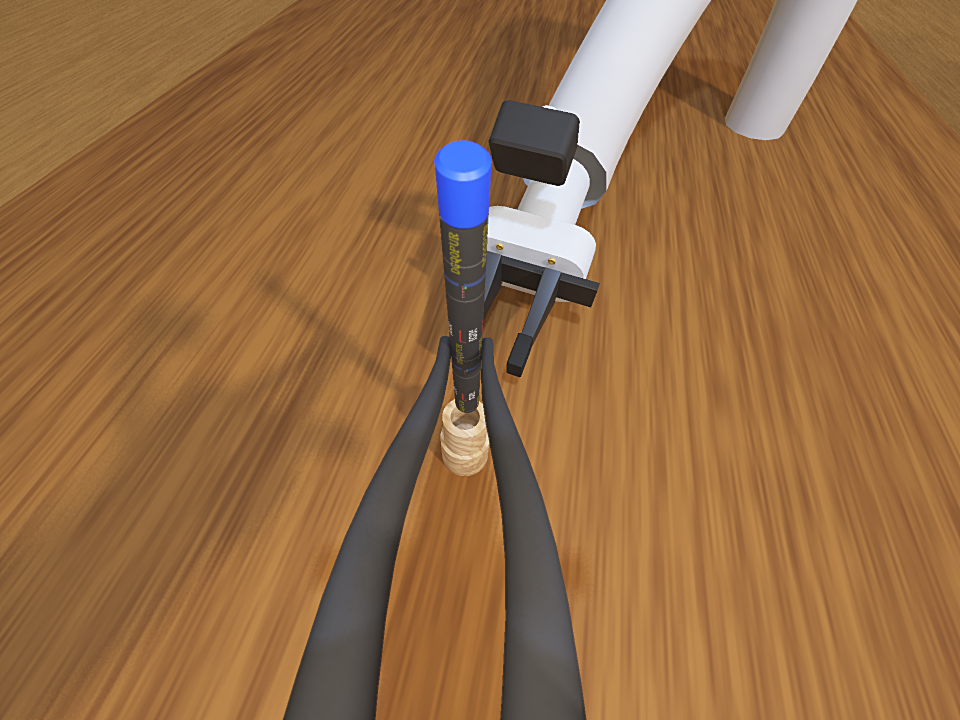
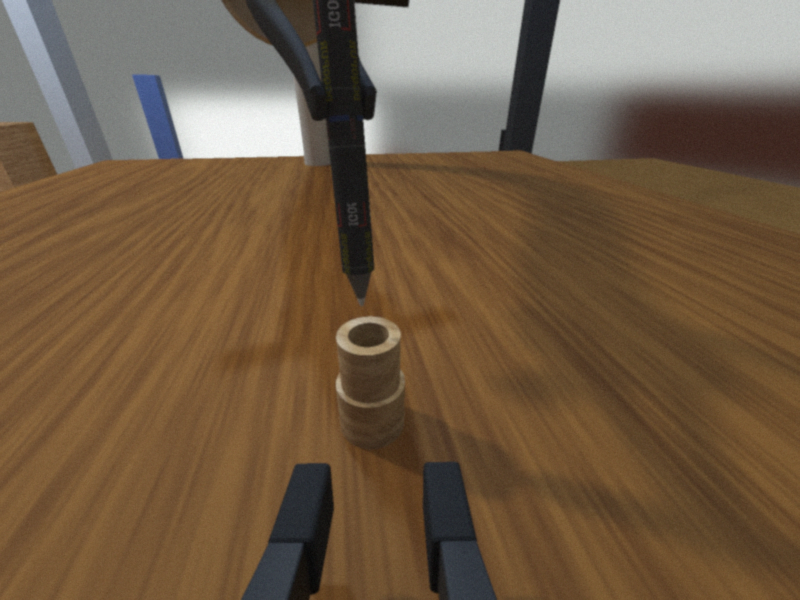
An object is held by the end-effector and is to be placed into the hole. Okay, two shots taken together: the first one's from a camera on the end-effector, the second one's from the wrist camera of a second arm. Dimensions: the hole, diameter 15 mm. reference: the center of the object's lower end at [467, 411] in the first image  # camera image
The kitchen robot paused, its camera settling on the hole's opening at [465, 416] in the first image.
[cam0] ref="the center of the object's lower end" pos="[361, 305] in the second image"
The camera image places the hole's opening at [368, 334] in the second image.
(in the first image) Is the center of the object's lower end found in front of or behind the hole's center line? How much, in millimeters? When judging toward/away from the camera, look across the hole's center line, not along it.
In front, 3 mm

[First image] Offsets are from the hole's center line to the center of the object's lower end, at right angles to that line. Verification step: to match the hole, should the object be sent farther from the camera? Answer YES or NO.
YES

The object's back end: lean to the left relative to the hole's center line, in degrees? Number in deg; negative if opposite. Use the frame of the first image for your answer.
1

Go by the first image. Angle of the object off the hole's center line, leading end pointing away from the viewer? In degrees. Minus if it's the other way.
9

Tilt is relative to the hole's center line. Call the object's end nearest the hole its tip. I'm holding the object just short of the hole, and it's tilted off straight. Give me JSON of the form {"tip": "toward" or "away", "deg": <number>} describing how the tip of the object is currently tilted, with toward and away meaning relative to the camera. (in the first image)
{"tip": "away", "deg": 9}
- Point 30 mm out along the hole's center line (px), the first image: [465, 384]
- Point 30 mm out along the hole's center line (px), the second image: [365, 258]
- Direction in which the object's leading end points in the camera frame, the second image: [0.05, 0.93, 0.36]
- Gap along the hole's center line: 11 mm
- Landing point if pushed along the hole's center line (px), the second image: [363, 330]
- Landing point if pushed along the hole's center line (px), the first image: [467, 421]

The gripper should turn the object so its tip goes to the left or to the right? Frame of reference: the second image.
So the tip goes to the left.
